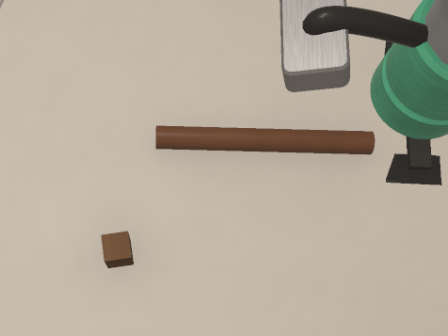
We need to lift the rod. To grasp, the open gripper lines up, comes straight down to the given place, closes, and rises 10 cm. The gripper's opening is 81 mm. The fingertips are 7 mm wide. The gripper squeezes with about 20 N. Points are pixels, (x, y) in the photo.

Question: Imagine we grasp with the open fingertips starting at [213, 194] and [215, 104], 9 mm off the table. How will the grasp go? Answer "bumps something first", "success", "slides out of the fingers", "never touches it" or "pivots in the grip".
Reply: success
